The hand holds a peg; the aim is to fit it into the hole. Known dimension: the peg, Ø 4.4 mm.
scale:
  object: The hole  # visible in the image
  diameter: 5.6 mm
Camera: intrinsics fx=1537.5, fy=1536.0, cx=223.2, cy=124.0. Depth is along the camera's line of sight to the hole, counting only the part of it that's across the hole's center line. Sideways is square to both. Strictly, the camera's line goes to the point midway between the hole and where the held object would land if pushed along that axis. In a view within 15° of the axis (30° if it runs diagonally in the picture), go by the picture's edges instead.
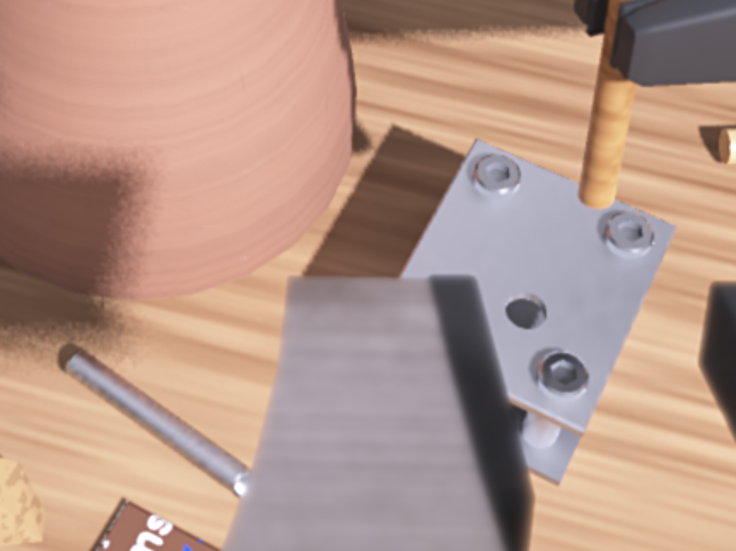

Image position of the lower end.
[596, 195]
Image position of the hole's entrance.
[526, 310]
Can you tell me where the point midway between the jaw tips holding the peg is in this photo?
[603, 21]
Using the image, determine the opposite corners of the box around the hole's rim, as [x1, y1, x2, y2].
[505, 292, 546, 329]
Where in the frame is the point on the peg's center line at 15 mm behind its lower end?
[611, 109]
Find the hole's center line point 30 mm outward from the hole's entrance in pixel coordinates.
[566, 194]
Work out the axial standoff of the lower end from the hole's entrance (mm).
27.0 mm
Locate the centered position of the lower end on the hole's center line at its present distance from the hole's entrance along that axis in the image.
[561, 207]
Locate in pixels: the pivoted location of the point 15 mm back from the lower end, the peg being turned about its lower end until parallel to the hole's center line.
[622, 126]
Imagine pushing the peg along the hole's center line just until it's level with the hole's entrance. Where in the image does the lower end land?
[557, 299]
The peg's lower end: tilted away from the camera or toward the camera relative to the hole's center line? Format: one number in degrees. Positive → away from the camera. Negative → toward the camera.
-7
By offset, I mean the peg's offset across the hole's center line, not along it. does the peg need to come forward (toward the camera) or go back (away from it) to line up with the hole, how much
forward, 3.4 mm
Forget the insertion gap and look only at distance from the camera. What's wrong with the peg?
Too far from the camera.
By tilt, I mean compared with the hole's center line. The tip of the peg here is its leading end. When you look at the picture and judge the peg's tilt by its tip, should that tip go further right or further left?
The tip should go further left.
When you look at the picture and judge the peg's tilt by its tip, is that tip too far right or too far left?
The tip is too far right.
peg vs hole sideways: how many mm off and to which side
3.3 mm, right
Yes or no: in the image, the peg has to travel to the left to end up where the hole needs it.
Yes
